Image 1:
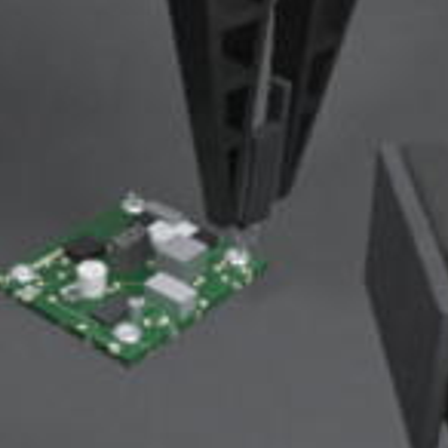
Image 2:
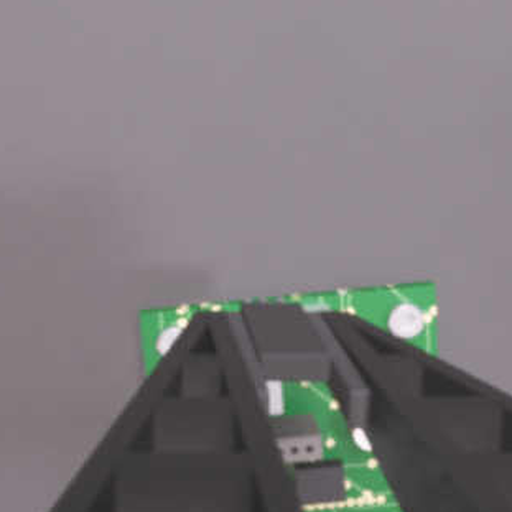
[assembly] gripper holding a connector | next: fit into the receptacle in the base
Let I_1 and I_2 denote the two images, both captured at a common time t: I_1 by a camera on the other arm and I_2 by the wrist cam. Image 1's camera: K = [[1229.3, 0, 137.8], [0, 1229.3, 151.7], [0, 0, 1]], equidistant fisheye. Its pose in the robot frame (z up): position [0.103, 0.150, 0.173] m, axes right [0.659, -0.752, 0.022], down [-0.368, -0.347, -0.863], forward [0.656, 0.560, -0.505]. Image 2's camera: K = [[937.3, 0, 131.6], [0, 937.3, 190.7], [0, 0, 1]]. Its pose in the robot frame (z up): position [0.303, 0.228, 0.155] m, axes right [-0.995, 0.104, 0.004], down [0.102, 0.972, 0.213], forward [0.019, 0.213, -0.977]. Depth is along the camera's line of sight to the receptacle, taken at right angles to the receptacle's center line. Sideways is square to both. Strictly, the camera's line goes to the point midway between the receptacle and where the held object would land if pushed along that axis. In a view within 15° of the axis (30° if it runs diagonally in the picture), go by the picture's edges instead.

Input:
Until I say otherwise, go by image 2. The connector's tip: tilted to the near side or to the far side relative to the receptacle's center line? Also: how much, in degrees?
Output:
far side, 4°
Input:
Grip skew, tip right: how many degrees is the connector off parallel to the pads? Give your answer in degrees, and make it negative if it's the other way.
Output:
1
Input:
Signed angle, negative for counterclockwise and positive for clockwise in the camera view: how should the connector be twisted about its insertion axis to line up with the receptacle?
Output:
-6°
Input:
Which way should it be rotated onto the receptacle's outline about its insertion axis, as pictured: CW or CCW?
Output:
CCW
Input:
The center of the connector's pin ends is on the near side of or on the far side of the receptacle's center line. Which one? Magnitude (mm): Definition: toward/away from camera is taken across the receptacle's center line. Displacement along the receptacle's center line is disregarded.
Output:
near side, 29.9 mm
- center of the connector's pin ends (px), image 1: (245, 248)
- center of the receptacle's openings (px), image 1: (131, 233)
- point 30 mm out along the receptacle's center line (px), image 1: (133, 122)
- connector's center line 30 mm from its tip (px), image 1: (263, 133)
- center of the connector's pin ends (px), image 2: (262, 299)
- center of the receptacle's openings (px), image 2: (294, 451)
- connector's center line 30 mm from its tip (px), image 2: (293, 366)
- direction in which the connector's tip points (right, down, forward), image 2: [0.01, -0.15, 0.99]
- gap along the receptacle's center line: 7.7 mm
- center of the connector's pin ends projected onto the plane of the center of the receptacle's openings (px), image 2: (256, 283)
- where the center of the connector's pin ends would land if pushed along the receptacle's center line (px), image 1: (243, 277)
